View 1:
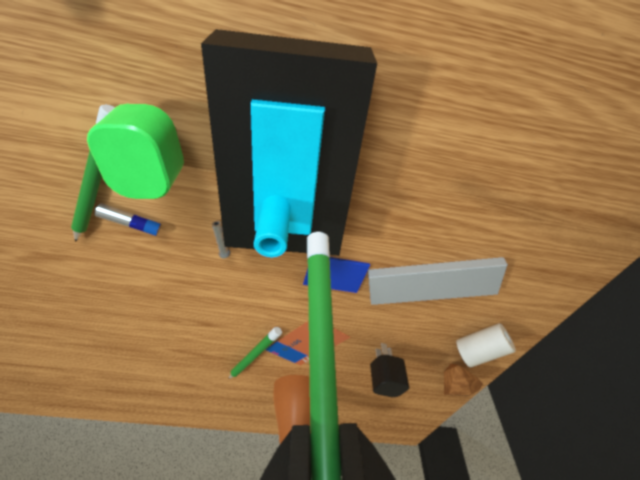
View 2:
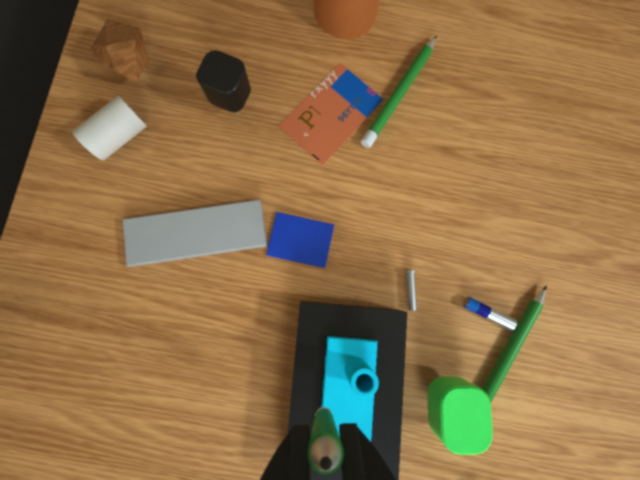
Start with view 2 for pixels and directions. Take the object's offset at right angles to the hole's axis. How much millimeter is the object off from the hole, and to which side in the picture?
29.9 mm to the left
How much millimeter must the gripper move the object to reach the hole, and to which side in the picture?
29.9 mm to the right
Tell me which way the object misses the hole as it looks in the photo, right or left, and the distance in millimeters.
Left, 29.9 millimeters
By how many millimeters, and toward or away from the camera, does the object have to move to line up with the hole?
7.1 mm toward the camera.
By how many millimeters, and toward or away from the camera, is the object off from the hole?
7.1 mm away from the camera.
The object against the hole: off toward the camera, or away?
away
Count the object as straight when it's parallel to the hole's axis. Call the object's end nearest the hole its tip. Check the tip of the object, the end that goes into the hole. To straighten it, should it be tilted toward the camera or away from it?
Toward the camera
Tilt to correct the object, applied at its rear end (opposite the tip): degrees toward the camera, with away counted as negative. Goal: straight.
-14.6°
